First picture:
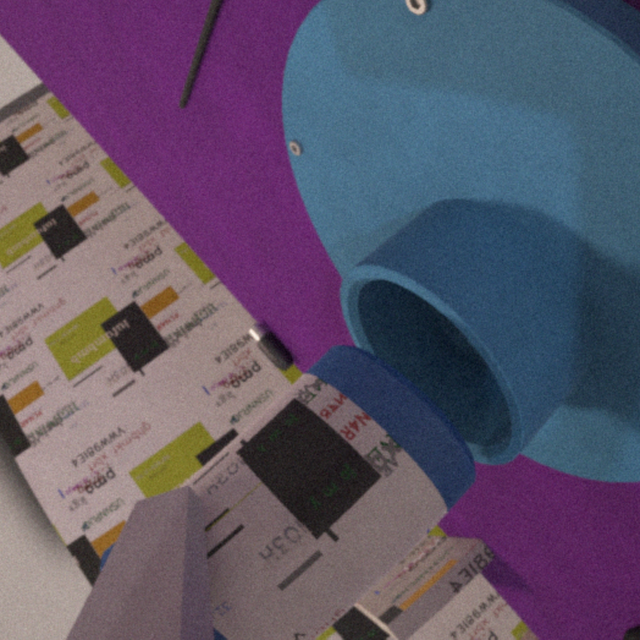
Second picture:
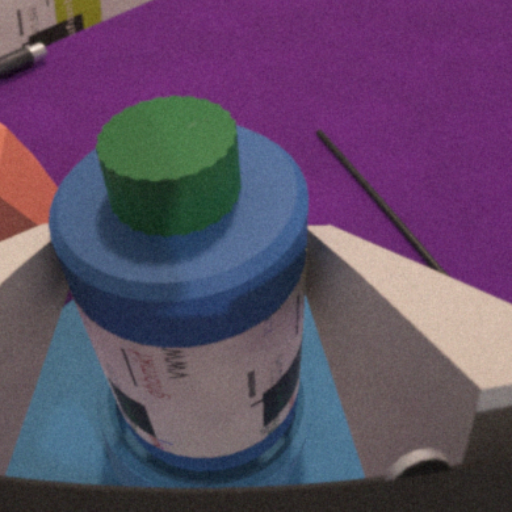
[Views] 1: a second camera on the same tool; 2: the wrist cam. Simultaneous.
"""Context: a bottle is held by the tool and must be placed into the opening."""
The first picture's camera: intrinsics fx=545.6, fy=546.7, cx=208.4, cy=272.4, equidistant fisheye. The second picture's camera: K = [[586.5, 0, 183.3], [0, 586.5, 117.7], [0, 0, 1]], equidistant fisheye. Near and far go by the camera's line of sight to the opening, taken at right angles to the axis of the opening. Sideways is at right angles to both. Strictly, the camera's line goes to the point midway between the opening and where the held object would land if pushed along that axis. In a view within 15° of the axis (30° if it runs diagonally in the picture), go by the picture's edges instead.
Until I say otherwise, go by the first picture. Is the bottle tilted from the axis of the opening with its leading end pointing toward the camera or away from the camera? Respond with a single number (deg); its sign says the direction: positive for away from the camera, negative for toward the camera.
-4.9
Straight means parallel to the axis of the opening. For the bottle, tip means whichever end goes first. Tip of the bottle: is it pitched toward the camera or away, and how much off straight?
Toward, 4.9°
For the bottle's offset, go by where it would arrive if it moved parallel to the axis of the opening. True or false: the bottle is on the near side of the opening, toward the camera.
True
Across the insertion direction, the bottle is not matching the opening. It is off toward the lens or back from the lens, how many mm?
Toward the lens, 5 mm.
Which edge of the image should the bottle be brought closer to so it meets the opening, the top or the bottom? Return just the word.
top
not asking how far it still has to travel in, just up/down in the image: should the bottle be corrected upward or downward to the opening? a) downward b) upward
b
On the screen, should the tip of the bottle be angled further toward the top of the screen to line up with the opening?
No
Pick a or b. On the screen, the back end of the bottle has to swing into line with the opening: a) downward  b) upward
b
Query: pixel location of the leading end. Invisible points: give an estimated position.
[405, 412]
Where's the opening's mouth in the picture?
[423, 372]
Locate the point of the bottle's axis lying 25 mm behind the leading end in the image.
[329, 488]
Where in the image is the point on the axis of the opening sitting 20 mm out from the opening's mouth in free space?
[366, 424]
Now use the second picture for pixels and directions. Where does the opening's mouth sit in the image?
[206, 394]
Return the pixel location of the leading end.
[210, 394]
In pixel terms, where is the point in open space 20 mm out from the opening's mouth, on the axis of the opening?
[208, 360]
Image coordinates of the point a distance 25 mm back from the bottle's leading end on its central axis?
[201, 345]
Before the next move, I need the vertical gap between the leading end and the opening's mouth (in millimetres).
12
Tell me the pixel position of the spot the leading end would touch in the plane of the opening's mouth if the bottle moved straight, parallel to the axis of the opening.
[208, 414]
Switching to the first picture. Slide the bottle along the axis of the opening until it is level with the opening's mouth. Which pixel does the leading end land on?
[440, 378]
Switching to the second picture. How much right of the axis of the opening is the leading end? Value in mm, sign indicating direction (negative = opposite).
+1
